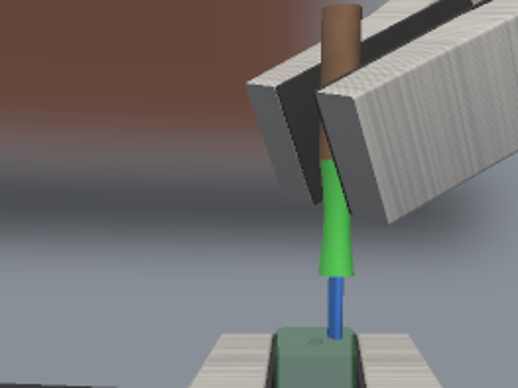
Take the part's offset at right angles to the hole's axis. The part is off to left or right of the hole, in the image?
Right
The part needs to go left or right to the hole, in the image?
Left
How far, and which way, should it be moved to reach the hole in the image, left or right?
3.0 mm left
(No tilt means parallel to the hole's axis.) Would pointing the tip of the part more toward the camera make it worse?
Yes
